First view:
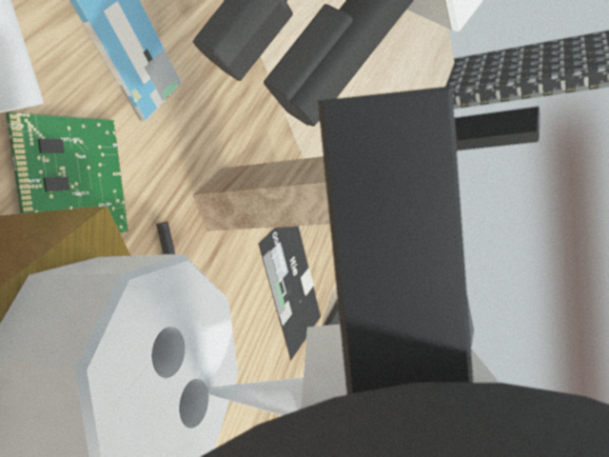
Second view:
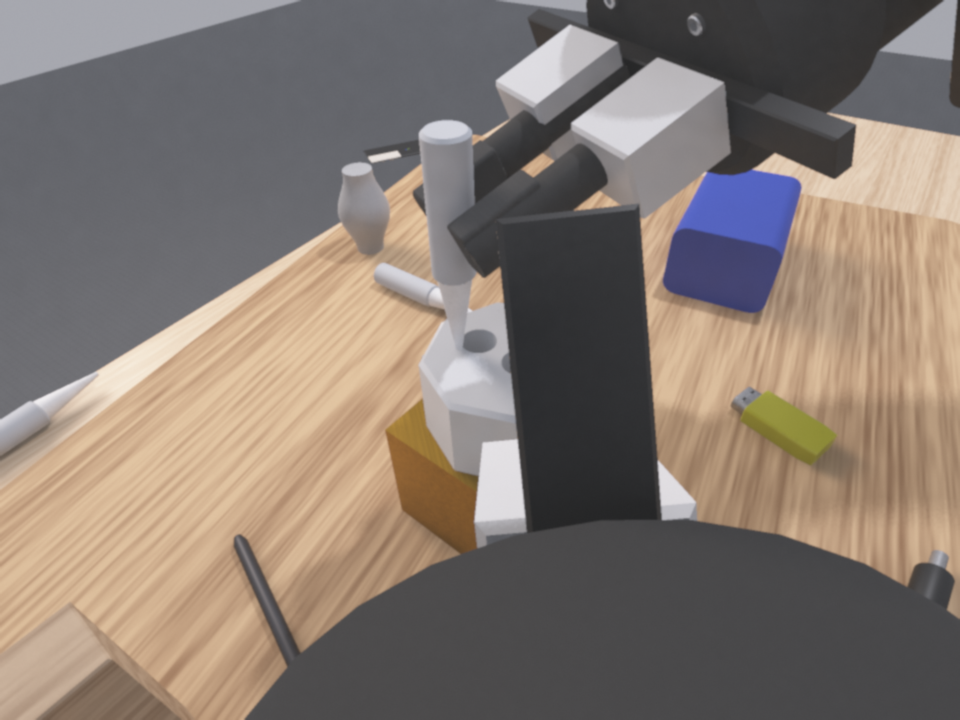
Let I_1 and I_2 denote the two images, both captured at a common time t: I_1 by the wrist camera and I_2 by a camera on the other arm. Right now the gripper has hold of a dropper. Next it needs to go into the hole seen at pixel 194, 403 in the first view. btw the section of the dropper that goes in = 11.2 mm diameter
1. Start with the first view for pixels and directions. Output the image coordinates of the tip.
[212, 391]
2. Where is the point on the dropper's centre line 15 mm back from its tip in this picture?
[259, 395]
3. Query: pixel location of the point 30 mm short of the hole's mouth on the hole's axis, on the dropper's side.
[298, 414]
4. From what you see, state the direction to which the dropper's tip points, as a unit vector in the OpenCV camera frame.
[-0.89, 0.06, 0.45]
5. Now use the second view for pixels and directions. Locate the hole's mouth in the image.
[478, 341]
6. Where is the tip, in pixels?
[459, 348]
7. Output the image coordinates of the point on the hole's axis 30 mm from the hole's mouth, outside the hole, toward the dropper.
[476, 267]
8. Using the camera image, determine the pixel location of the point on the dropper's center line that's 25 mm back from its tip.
[455, 287]
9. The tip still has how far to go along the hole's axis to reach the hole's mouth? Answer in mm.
0.2 mm
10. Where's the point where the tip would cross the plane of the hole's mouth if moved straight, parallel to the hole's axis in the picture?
[459, 348]
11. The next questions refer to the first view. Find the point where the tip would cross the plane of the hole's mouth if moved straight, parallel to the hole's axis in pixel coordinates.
[211, 391]
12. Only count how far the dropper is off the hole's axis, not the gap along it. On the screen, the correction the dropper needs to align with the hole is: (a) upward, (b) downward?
(b) downward
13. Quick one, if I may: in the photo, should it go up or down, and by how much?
Down, 3.5 mm
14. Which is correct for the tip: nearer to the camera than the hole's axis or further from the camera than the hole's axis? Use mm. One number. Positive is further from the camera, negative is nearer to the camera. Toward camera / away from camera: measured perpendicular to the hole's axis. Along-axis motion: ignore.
+6.7
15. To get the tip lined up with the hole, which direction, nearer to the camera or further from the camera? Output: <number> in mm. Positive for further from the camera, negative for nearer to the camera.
-6.7
